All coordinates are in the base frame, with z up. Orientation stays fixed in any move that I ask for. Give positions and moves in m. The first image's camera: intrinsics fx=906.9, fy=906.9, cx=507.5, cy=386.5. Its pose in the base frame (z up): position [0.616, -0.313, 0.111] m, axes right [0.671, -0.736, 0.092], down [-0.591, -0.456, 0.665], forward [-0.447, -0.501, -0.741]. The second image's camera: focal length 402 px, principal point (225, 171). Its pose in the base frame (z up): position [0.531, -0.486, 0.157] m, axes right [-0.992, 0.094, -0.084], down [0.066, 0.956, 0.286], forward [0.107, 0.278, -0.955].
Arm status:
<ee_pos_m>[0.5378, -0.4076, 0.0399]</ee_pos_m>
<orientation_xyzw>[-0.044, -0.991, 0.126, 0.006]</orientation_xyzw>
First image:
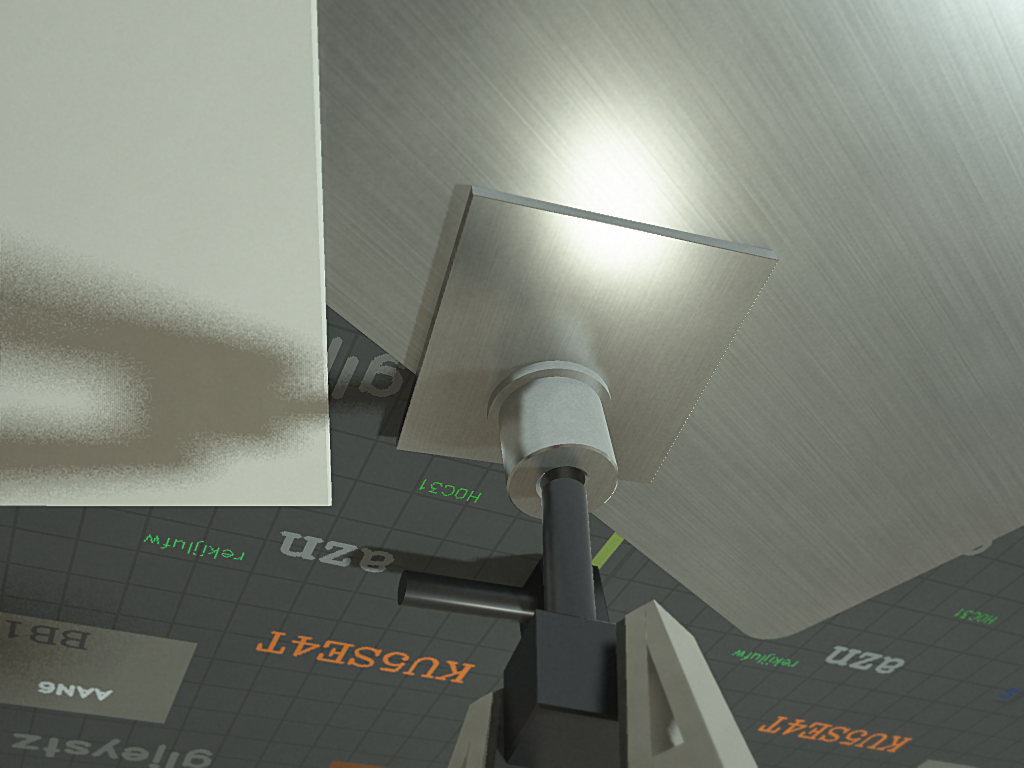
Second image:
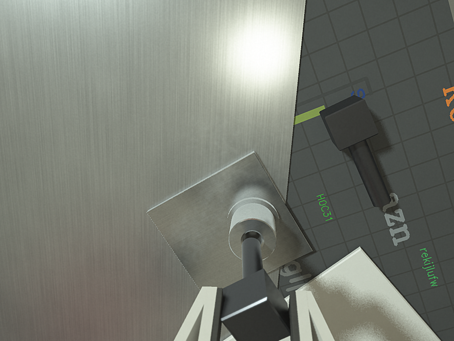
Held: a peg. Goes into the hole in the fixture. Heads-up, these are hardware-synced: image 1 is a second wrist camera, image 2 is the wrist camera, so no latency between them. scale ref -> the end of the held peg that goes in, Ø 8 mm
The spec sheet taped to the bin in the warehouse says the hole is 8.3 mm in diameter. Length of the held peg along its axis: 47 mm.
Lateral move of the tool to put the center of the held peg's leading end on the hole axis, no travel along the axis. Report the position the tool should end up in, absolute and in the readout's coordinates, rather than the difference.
[0.5373, -0.4084, 0.0399]
